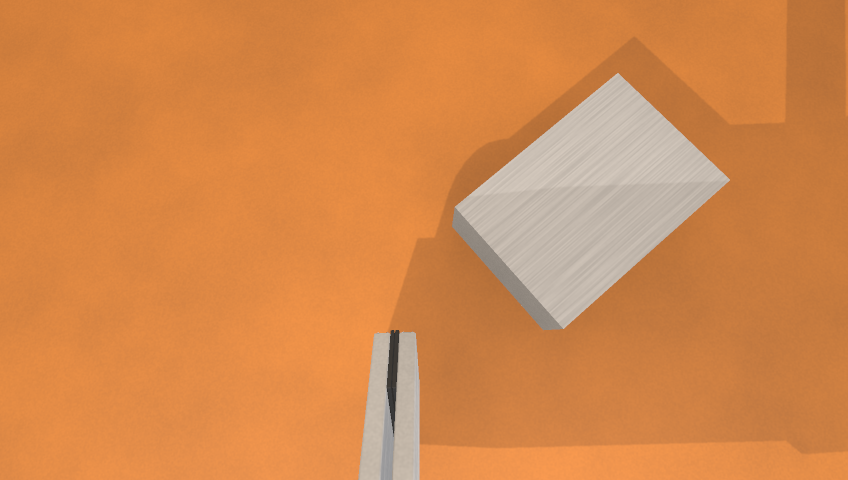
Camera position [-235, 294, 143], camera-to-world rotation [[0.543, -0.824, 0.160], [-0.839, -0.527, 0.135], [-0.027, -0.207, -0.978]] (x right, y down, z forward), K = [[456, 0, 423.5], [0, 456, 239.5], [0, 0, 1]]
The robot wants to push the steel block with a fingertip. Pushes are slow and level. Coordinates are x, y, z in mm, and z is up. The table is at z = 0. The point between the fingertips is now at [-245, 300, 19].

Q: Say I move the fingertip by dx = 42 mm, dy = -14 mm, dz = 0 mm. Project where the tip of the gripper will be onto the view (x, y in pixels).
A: [523, 254]

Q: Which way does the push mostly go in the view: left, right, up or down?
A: right

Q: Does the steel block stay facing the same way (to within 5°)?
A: Yes.

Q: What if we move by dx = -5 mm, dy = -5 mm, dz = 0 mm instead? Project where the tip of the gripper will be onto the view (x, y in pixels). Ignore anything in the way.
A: [405, 385]

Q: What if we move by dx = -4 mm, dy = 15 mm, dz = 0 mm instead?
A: [341, 340]

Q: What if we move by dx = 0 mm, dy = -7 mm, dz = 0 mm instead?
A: [419, 372]
